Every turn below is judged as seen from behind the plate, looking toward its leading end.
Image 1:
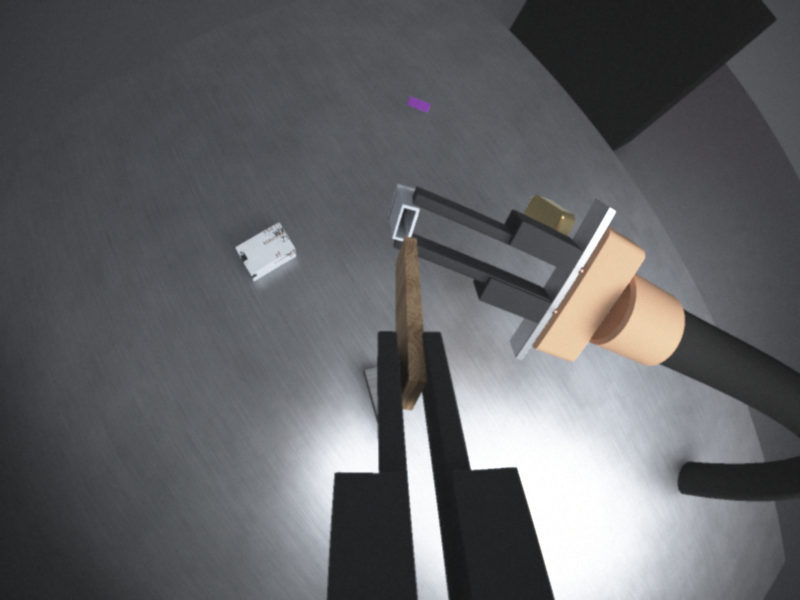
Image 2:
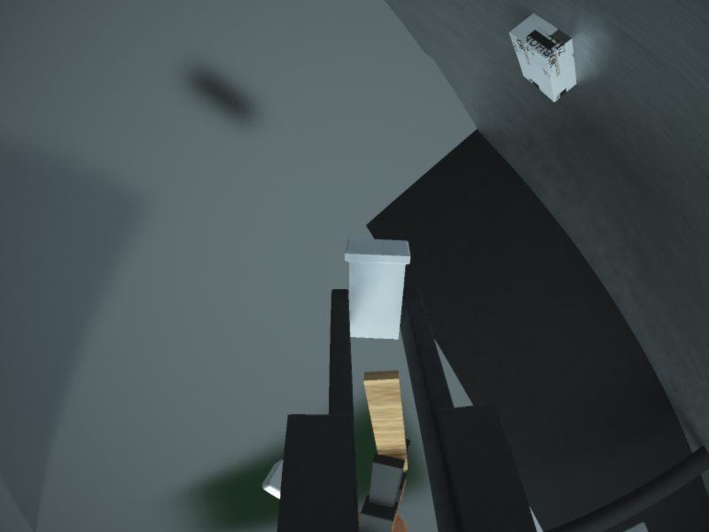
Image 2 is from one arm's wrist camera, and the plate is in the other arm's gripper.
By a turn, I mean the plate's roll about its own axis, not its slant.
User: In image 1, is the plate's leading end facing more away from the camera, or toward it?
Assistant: away
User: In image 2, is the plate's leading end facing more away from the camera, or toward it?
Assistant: toward
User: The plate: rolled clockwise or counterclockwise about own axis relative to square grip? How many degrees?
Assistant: clockwise, 12°
